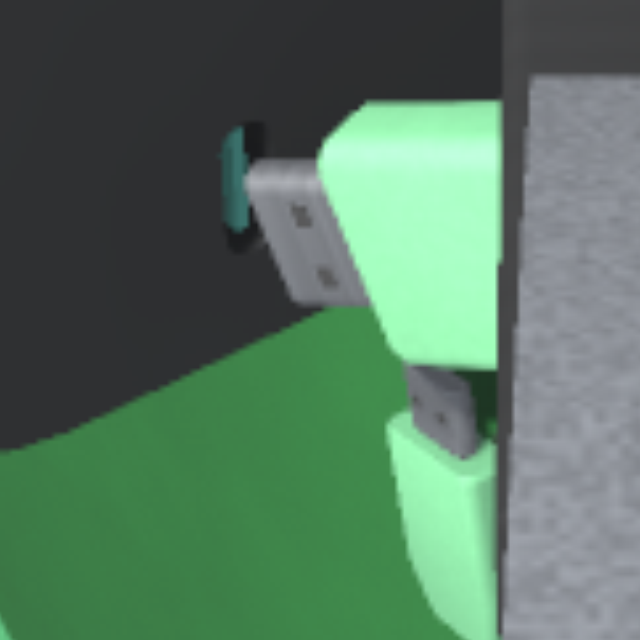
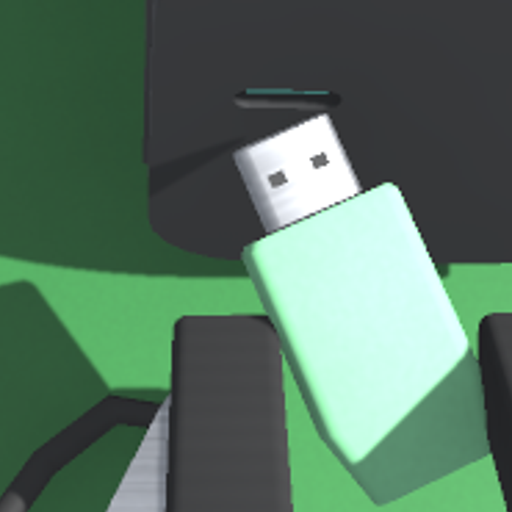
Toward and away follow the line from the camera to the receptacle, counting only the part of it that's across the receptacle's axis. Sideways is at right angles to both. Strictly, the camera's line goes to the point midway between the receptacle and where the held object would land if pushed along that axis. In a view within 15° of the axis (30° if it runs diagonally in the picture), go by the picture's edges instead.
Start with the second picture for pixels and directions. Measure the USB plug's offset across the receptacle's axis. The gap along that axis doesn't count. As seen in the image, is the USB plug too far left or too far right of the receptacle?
Too far left

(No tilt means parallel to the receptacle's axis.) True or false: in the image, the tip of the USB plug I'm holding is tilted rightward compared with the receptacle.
False

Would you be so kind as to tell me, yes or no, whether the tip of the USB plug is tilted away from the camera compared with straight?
No

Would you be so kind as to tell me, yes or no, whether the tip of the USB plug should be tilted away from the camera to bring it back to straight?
Yes
